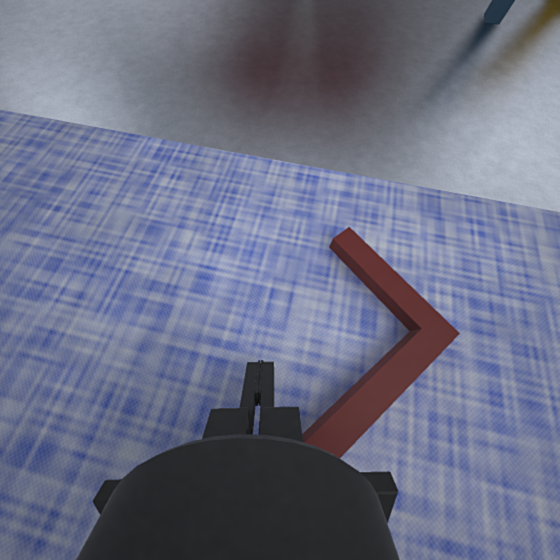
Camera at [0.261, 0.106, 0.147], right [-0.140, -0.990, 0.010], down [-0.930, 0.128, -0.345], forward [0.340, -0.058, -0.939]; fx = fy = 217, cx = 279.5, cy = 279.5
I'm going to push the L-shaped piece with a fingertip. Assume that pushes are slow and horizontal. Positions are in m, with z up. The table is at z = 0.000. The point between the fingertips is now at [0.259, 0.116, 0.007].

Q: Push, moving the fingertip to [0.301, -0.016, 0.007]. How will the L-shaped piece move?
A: It slides, and turns clockwise by about 15° (seen from above).

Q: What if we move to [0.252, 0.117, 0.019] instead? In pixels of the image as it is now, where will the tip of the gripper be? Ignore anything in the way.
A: [259, 380]

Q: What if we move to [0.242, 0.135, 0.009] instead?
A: [230, 402]
